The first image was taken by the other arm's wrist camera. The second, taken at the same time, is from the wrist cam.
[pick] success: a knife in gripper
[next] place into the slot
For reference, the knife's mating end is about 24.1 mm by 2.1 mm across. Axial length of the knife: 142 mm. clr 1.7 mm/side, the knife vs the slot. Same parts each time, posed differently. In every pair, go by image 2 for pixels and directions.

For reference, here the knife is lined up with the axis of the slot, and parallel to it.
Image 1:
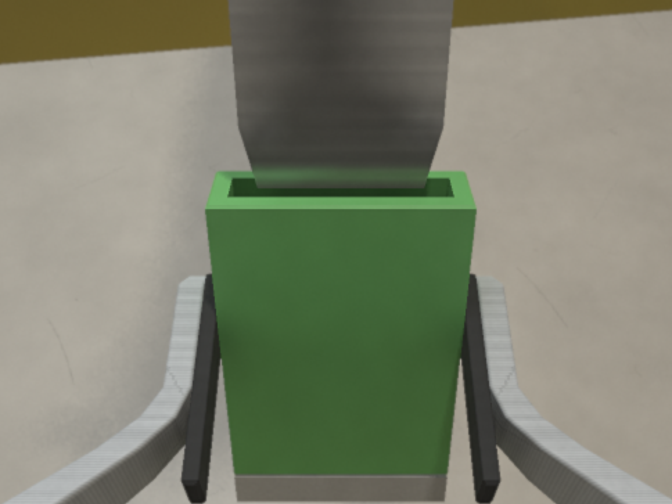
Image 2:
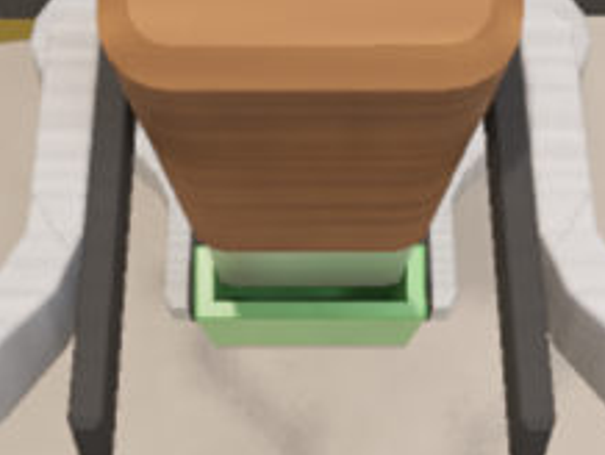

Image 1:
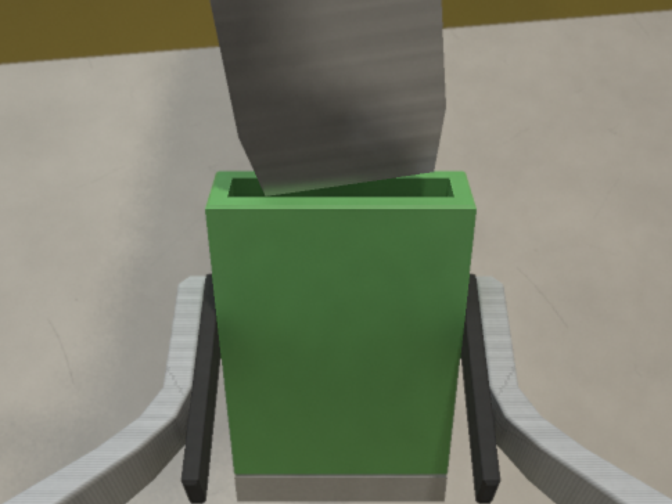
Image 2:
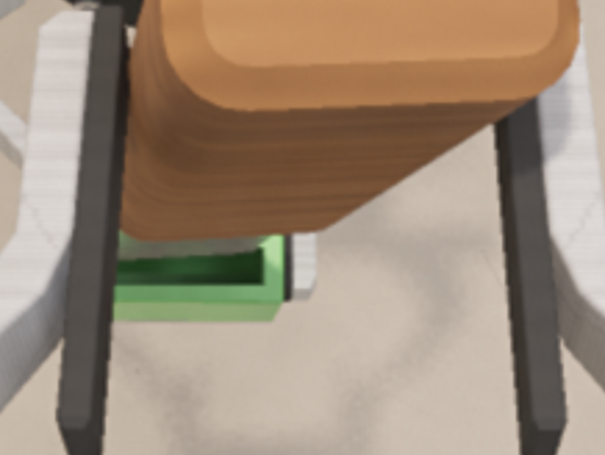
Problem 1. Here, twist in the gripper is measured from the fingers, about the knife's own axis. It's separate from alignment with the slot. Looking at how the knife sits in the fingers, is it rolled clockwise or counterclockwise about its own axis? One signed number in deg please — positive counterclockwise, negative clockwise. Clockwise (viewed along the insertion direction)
4
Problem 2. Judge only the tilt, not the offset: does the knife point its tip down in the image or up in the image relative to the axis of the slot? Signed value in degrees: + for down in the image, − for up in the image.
0
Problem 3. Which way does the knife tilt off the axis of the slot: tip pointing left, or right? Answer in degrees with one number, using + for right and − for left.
-7
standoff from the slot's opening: 1 mm

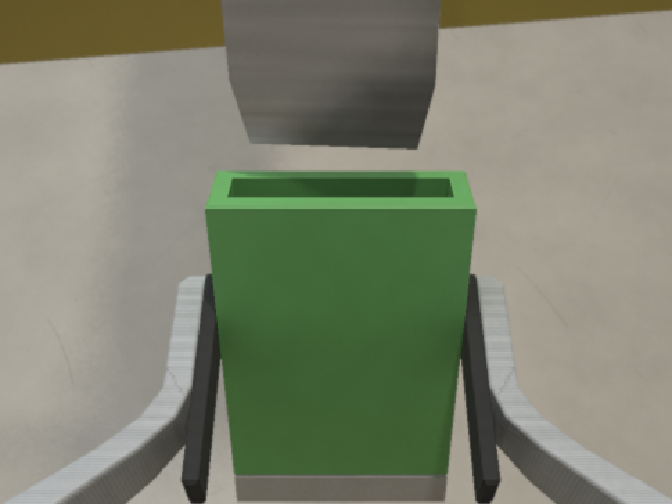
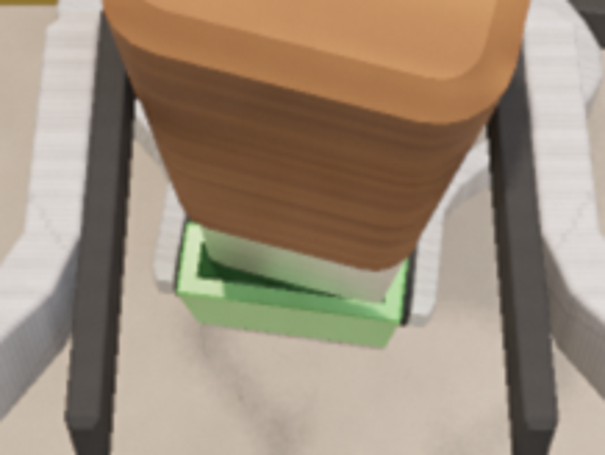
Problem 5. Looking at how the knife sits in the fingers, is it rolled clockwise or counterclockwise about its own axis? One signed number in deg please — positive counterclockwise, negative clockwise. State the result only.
-15
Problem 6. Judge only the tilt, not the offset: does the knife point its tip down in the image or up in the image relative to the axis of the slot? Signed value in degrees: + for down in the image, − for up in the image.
0
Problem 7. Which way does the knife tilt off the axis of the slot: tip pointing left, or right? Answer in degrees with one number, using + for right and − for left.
-1
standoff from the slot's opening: 5 mm

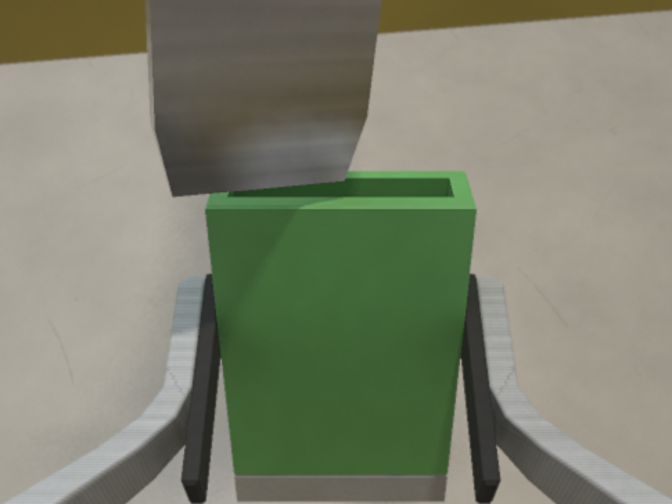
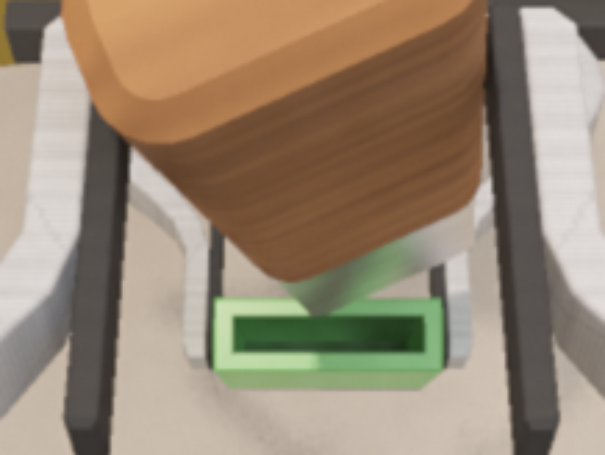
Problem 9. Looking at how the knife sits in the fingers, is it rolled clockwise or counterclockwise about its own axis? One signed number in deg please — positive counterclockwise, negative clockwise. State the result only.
23
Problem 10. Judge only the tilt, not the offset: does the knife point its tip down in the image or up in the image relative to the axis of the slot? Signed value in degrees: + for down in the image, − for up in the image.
0
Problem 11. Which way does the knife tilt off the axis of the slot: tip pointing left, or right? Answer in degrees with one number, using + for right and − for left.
6
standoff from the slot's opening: 3 mm
